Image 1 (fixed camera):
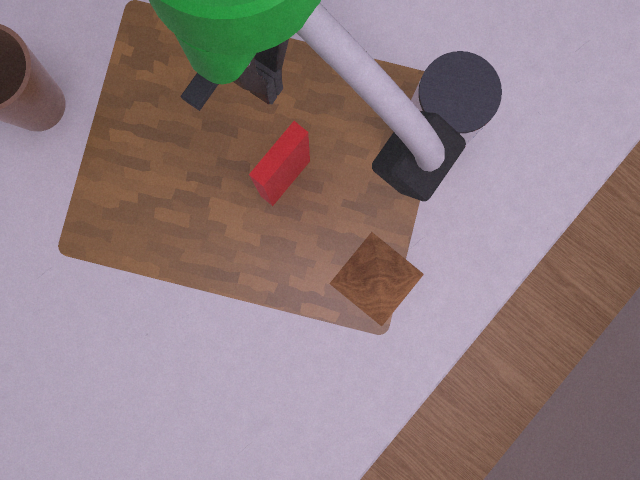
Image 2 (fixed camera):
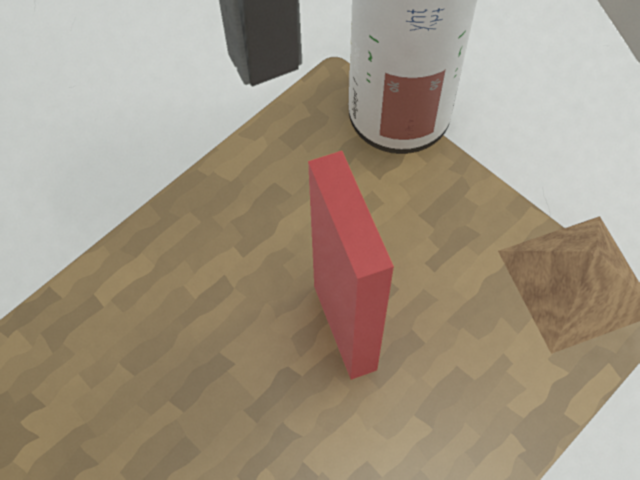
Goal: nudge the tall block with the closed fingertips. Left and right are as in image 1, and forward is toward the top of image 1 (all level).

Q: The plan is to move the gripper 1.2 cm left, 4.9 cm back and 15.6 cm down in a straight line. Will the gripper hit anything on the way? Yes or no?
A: Yes
